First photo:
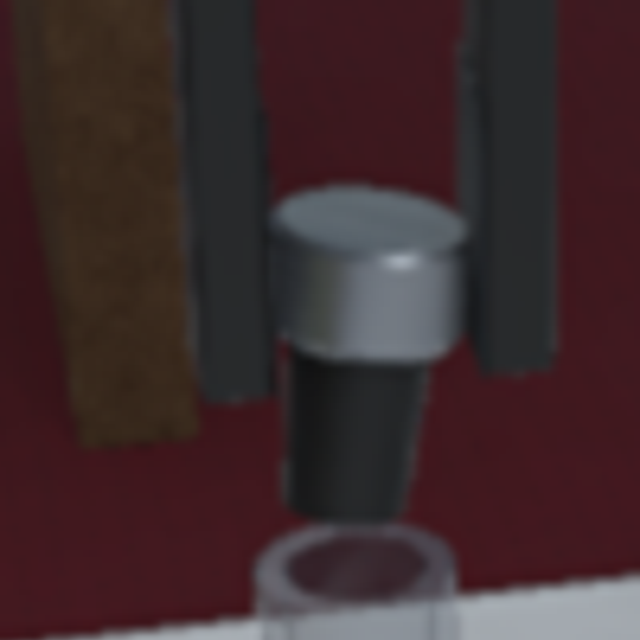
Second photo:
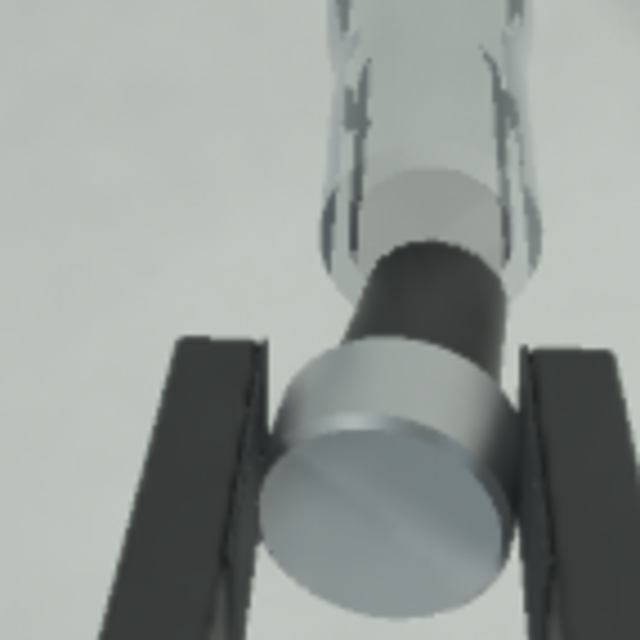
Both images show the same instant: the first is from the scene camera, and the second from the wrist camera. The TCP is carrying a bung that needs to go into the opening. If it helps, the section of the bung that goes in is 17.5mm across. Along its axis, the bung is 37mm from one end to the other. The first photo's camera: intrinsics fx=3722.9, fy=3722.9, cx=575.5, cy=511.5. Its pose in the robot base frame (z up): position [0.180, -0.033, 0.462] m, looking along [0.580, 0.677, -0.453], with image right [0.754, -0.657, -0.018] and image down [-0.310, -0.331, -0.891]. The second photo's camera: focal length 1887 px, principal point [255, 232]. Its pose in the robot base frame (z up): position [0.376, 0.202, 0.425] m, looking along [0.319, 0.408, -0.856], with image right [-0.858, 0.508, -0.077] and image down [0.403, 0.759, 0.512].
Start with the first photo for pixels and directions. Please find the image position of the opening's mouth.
[355, 567]
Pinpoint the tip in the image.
[343, 502]
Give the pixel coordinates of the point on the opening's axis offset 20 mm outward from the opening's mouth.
[348, 422]
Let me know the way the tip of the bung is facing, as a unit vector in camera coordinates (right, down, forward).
[-0.12, 0.91, 0.40]
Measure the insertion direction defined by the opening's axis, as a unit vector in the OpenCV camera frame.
[0.02, 0.89, 0.45]
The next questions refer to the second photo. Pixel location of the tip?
[436, 300]
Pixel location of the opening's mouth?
[430, 239]
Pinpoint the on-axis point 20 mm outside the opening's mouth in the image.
[430, 340]
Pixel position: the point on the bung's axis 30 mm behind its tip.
[391, 476]
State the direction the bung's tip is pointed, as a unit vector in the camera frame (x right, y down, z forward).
[0.22, -0.52, 0.82]
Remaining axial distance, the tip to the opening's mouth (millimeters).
7 mm
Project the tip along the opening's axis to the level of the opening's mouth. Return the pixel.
[435, 264]
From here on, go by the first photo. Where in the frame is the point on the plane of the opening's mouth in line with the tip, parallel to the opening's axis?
[346, 556]
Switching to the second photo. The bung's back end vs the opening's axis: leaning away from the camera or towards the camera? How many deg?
away, 1 degree
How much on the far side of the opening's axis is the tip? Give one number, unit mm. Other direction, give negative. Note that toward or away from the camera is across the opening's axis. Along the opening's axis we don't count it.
3
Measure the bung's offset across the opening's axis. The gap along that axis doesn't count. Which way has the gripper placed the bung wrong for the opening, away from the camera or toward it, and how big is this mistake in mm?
Away from the camera, 3 mm.
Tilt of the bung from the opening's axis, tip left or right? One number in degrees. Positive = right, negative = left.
8
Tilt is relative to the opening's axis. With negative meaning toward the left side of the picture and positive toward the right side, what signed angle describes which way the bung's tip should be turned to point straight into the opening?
-8°
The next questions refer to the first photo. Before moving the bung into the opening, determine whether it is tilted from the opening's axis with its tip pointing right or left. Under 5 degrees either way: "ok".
left
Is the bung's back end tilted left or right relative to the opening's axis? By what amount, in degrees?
right, 8 degrees
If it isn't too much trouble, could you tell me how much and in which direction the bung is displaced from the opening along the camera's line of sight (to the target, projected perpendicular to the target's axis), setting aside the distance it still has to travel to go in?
3 mm away from the camera
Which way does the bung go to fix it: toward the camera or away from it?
Toward the camera, 3 mm.
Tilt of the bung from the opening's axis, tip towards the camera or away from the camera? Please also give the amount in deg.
towards, 3 degrees
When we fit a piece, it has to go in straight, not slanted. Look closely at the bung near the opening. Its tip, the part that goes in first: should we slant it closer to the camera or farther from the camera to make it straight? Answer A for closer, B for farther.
B
